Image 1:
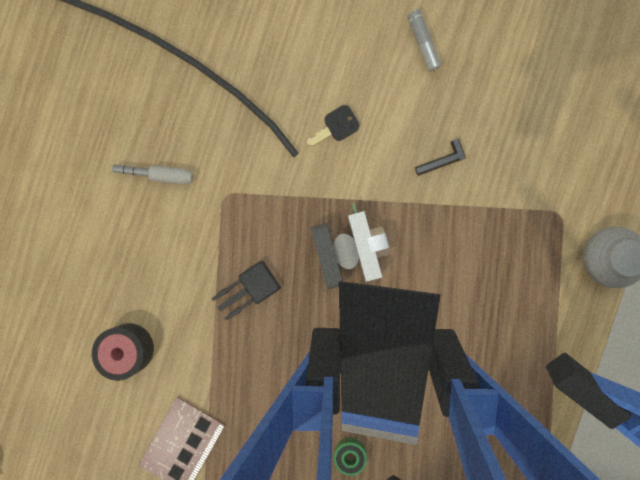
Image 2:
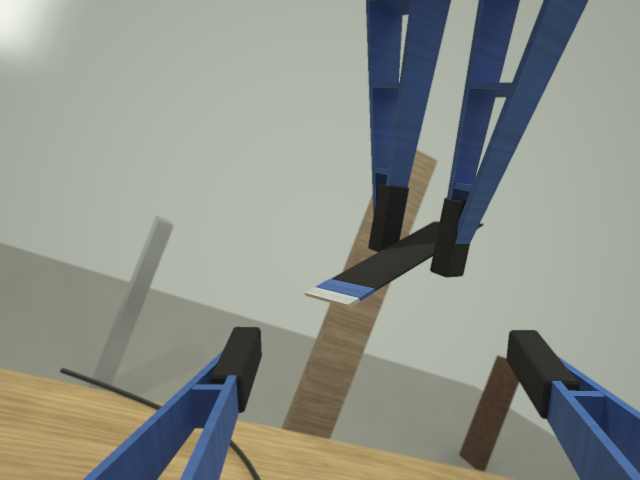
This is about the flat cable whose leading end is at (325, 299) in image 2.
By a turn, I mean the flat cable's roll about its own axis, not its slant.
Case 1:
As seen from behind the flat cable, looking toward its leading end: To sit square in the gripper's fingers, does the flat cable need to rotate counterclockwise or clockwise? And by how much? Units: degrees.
counterclockwise, 11°
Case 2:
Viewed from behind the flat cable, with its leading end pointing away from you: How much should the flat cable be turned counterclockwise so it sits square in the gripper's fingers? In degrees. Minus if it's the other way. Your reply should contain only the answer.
+11
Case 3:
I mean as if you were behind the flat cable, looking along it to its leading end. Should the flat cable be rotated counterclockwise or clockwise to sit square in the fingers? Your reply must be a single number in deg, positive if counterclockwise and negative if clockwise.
+11
